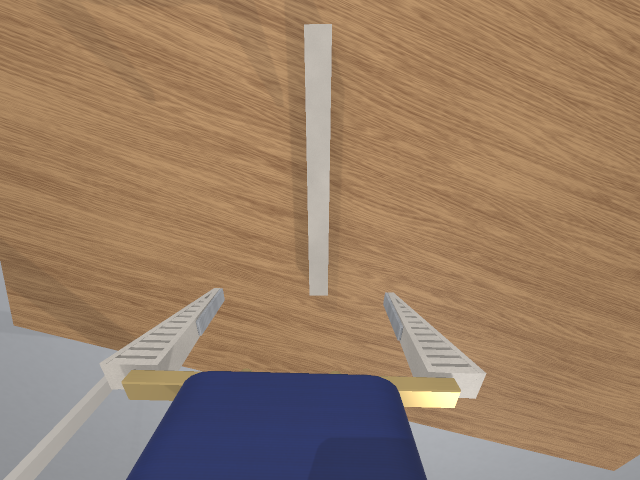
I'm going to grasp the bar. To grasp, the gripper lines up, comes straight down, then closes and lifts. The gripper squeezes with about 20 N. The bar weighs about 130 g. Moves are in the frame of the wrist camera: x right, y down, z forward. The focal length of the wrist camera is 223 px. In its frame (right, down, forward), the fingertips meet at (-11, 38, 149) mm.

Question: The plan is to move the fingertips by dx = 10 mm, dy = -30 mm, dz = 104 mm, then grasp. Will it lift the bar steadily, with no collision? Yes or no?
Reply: Yes

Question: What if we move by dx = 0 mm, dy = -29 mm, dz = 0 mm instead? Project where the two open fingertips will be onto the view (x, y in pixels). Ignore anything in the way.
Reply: (224, 251) and (383, 255)

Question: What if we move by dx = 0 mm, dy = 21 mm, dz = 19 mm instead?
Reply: (234, 315) and (376, 319)

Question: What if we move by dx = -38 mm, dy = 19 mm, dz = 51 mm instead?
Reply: (205, 301) and (324, 305)

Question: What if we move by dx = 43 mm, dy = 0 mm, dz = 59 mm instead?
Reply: (297, 278) and (411, 281)

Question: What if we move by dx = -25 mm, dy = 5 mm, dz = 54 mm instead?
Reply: (222, 285) and (340, 288)

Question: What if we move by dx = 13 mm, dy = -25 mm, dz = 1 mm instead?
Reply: (244, 256) and (402, 260)

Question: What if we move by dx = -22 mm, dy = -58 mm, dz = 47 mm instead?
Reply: (221, 215) and (343, 218)

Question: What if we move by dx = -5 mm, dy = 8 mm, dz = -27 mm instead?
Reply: (193, 321) and (388, 326)
